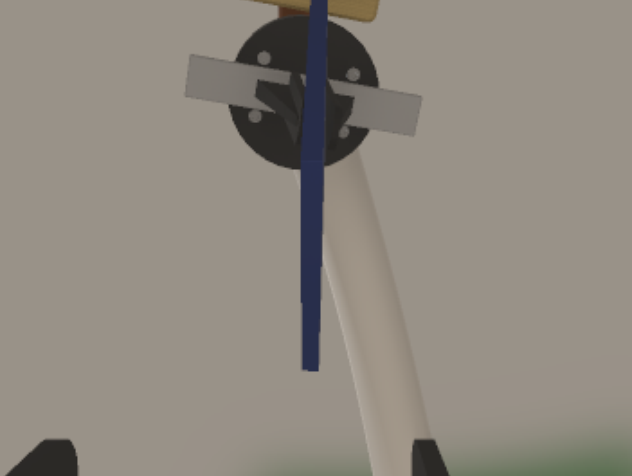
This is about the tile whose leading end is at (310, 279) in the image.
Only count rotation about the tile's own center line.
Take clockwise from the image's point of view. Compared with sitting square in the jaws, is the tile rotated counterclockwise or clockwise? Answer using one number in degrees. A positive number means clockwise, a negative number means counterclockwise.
-10
